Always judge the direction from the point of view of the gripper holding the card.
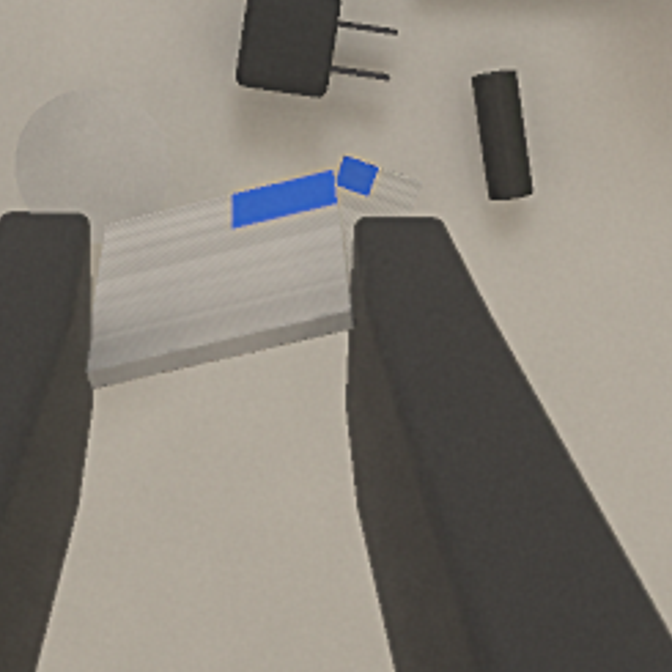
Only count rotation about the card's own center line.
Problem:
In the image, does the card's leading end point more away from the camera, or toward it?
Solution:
away

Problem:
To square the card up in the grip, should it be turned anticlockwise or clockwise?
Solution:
clockwise
